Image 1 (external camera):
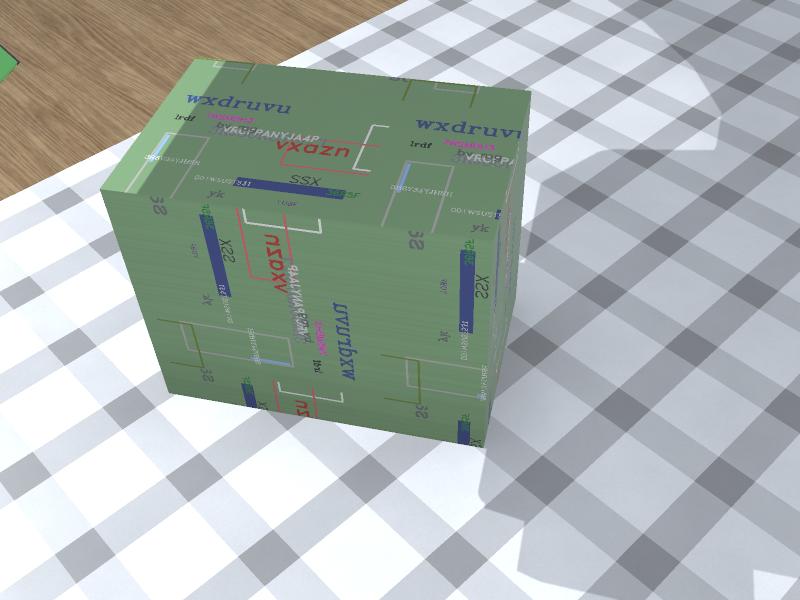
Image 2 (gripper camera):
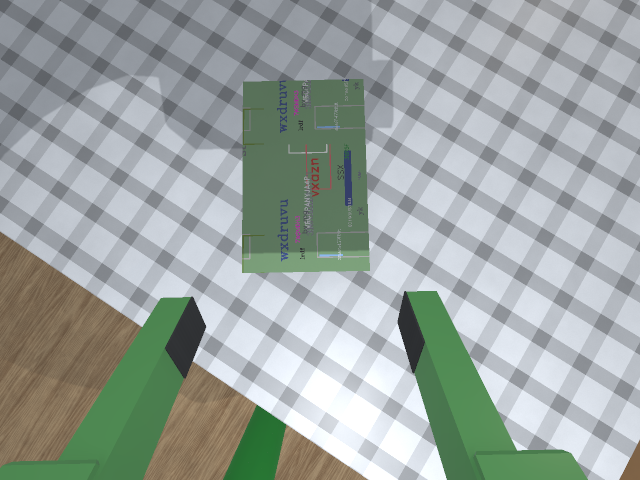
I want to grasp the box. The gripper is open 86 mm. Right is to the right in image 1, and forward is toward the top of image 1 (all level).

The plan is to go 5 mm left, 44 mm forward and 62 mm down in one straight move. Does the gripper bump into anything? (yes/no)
no
